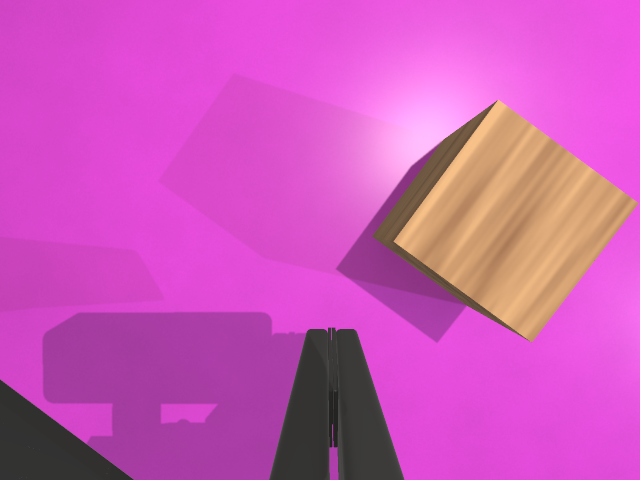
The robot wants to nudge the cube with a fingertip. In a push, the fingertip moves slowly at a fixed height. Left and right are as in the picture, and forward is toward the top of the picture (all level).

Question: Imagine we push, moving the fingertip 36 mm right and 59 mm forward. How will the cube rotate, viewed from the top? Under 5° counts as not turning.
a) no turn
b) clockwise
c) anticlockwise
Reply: b
